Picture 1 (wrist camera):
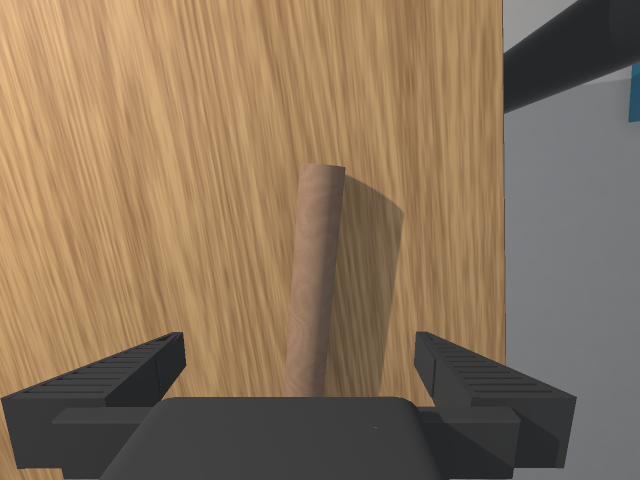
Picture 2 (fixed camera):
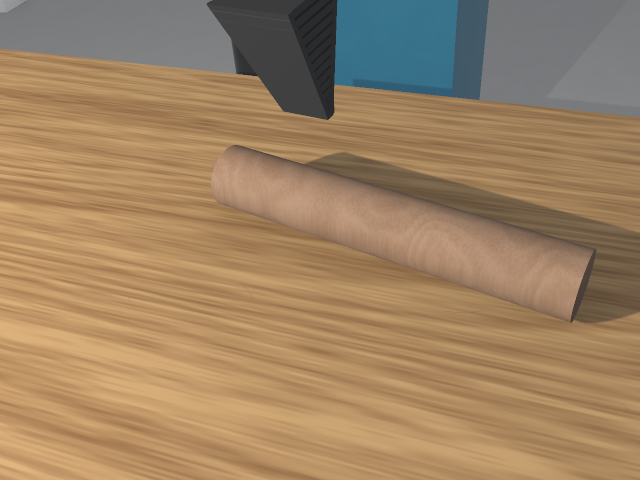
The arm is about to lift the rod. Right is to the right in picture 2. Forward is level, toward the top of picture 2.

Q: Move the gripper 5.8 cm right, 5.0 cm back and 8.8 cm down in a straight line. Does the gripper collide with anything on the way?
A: No
